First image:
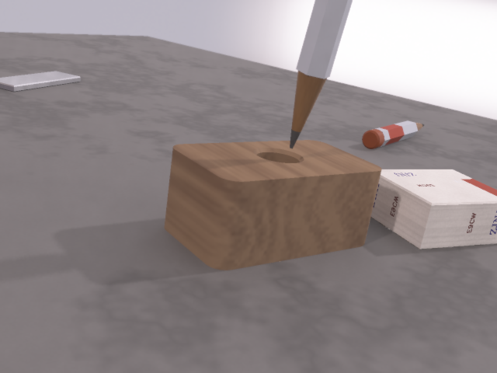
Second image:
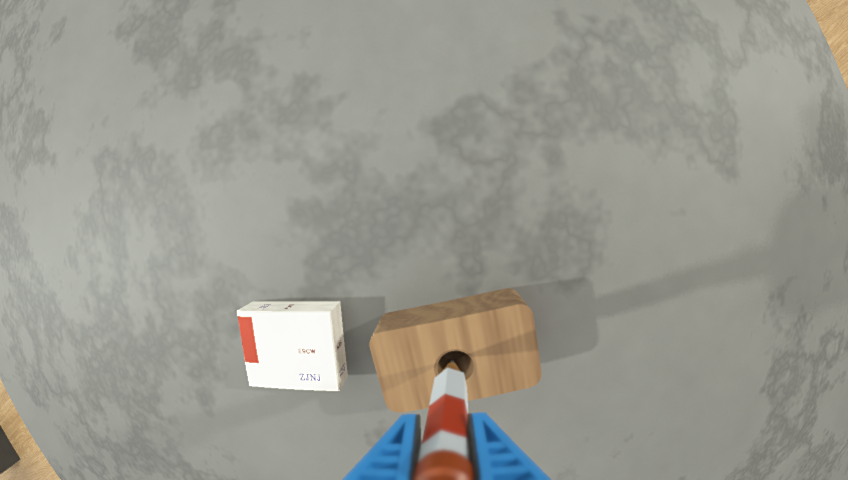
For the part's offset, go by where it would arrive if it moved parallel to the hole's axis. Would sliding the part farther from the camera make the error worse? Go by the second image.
No
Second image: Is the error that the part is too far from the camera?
No
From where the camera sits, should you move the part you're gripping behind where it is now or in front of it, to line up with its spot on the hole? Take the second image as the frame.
Behind
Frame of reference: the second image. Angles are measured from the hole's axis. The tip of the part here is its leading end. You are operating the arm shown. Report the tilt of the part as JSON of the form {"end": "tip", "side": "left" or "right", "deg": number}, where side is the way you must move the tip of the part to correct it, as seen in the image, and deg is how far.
{"end": "tip", "side": "left", "deg": 2}
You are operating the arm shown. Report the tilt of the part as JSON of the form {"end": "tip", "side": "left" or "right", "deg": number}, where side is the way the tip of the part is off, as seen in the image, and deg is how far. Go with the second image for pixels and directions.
{"end": "tip", "side": "right", "deg": 2}
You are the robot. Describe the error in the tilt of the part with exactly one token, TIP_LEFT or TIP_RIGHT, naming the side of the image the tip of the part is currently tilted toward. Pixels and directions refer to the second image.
TIP_RIGHT
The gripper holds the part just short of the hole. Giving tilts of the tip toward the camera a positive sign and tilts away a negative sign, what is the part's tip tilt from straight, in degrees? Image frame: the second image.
-7°
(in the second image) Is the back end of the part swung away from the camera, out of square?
No
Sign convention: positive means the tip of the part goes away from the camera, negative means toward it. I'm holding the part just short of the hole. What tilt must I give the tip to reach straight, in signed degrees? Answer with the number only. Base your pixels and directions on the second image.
-7
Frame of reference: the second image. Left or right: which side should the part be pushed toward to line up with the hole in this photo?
right
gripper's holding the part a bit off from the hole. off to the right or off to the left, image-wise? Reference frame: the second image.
to the left
